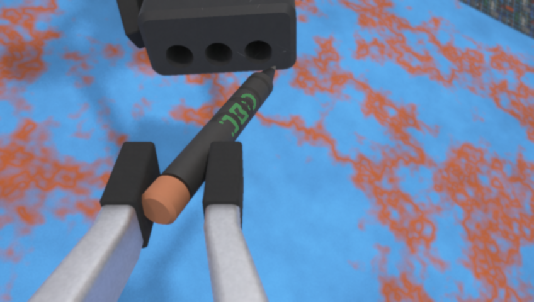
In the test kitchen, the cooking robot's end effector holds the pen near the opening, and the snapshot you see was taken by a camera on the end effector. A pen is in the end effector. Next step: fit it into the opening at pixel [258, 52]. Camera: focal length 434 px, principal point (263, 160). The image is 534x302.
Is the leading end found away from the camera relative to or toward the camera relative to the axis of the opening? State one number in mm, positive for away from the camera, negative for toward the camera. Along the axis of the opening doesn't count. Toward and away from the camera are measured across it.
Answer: -1
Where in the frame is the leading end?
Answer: (274, 67)
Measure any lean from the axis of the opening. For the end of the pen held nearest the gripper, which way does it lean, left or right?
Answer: left
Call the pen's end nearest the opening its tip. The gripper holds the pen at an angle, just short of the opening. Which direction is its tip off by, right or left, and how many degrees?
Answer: Right, 19.8 degrees
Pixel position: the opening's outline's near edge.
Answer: (257, 40)
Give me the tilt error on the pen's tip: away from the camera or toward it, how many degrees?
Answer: Away from the camera, 14.6°
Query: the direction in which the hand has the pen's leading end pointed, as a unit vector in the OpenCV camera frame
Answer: [0.34, -0.55, 0.76]
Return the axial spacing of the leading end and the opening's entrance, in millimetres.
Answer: 10 mm
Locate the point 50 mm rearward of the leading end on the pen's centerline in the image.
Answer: (220, 133)
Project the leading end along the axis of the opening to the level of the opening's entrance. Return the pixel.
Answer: (274, 50)
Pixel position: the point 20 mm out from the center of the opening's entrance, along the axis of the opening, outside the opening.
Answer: (258, 85)
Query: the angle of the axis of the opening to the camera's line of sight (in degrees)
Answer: 35.9°
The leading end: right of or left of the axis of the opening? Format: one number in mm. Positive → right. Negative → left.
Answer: 6
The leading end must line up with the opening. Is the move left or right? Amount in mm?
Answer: Left, 6 mm
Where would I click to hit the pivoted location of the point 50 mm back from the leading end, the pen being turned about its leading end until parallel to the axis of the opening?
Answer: (278, 169)
